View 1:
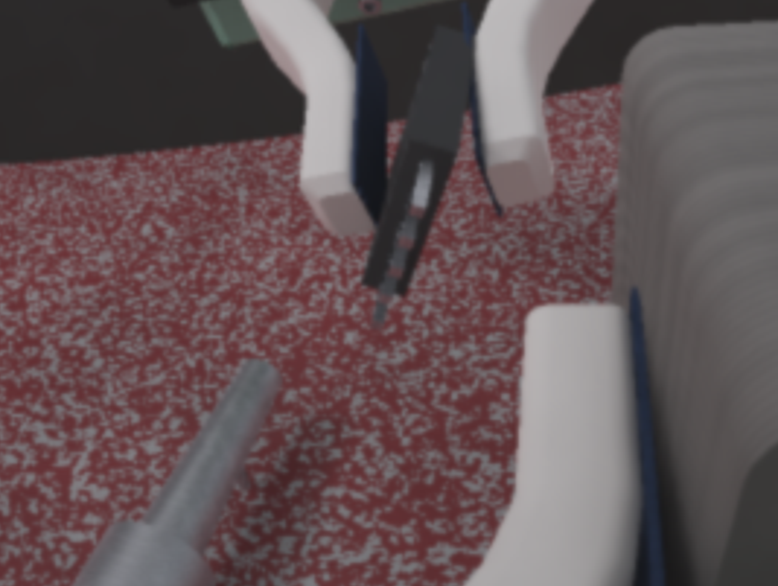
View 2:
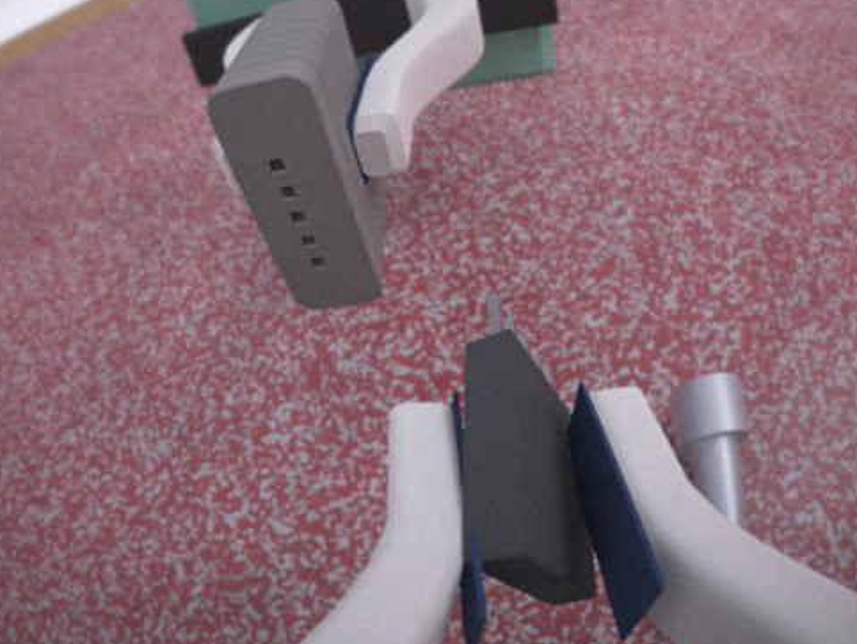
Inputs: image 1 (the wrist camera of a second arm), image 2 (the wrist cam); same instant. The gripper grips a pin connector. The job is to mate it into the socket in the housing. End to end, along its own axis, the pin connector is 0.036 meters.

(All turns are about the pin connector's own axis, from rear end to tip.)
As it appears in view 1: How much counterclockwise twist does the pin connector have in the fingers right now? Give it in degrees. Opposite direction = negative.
-31
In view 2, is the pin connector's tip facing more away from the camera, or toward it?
Away
